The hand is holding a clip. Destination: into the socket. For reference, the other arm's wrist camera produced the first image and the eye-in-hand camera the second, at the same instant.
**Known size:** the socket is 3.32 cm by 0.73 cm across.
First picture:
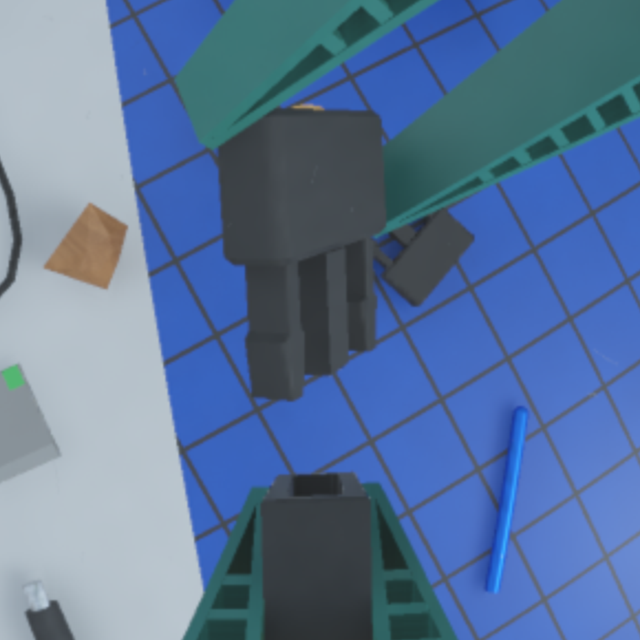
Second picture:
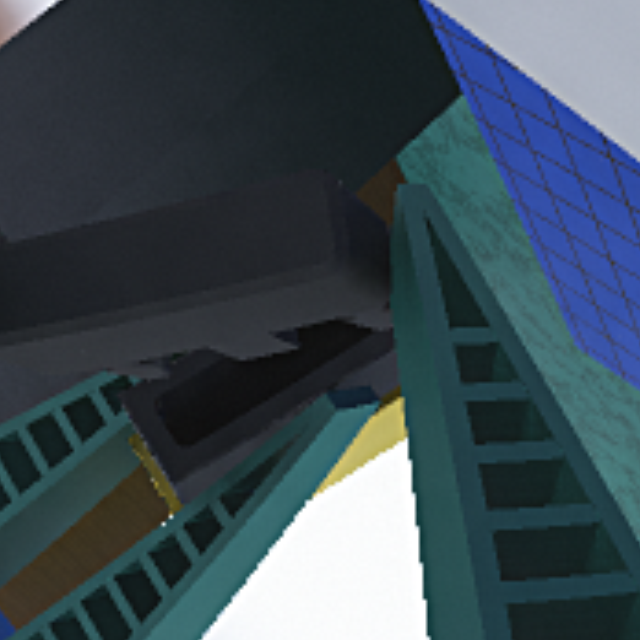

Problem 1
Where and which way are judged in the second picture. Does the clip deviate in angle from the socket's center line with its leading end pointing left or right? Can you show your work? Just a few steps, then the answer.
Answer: Leading end at (267, 326)
30 mm back along its center line: (159, 276)
If it were straight, that would be at (247, 216)
The difference has a component of 96.3 px left
At about 11.59 px/mm, that's 96.3 / 11.59 = 8.3 mm
Its tail end leans asin(8.3 / 30) = 16° that way, so its leading end points right
So: Right

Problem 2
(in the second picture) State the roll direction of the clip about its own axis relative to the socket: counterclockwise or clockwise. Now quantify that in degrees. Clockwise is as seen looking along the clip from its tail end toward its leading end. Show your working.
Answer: Across its leading end, its midline runs from (263, 298) to (272, 355)
Matched to the socket, that would run from (252, 303) to (283, 349)
So it's rolled about 25° clockwise
So: Clockwise, 25°

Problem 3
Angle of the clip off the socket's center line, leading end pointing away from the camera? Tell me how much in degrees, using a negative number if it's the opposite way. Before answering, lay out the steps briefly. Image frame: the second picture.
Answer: Leading end at (267, 326)
30 mm back along its center line: (159, 276)
If it were straight, that would be at (247, 216)
The difference has a component of 37.5 px toward the camera
At about 10.57 px/mm, that's 37.5 / 10.57 = 3.5 mm
Its tail end leans asin(3.5 / 30) = 7° that way, so its leading end points away from the camera
So: +7

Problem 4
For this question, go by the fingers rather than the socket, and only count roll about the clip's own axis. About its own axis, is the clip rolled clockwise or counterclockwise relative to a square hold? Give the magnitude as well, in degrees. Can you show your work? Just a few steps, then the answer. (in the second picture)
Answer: Across its leading end, its midline runs from (263, 298) to (272, 355)
Square in the fingers, that would run from (267, 297) to (268, 355)
So it's rolled about 8° counterclockwise
So: Counterclockwise, 8°

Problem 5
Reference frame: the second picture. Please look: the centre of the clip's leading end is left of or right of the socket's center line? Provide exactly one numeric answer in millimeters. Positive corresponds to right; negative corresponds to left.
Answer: -1.9

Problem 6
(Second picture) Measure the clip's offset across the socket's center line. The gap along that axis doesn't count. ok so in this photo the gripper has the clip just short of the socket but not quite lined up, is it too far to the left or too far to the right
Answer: too far to the left
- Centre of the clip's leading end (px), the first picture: (319, 370)
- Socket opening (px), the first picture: (315, 483)
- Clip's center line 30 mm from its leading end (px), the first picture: (309, 153)
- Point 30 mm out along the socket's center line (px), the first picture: (308, 274)
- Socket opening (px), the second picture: (289, 351)
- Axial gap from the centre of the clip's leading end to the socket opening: 16.1 mm
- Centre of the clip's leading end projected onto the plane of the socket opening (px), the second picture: (275, 370)
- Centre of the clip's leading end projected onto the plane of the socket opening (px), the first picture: (323, 485)

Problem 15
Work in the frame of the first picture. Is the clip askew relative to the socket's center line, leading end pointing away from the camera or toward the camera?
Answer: Away

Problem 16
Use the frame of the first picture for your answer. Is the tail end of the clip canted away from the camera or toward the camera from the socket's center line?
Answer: Toward
